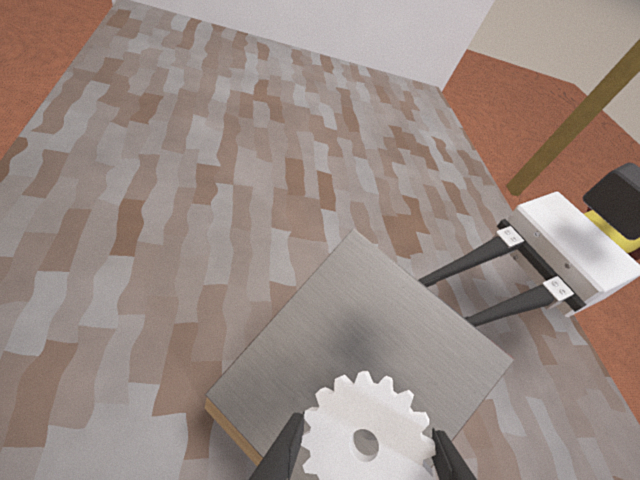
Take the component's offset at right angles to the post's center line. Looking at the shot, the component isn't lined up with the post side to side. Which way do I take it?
Right
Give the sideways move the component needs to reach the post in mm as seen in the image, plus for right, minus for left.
+2.1 mm
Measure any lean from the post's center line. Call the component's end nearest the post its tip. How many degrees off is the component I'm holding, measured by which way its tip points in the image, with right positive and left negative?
10°
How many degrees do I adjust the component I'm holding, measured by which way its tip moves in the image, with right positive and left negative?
-10°
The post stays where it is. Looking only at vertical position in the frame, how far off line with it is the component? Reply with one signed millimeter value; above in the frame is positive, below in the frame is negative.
-1.7 mm
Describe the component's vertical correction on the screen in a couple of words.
Move it up
